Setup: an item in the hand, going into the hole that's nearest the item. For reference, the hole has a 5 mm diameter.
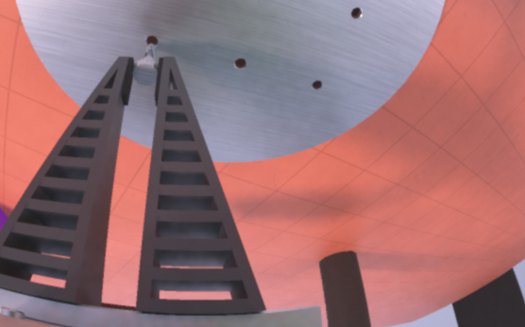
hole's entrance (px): (151, 41)
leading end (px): (151, 47)
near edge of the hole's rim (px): (153, 36)
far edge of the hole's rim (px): (150, 46)
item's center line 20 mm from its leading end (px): (145, 74)
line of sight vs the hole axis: 29°
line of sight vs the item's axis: 29°
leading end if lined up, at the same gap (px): (151, 43)
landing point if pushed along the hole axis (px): (152, 45)
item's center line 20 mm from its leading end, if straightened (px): (144, 74)

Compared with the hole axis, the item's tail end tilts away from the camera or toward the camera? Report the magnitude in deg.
toward, 1°

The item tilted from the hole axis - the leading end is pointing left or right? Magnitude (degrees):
left, 1°

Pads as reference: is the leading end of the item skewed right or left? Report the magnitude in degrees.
0°

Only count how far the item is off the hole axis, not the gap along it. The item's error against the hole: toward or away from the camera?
Away

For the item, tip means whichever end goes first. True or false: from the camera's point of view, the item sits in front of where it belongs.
False
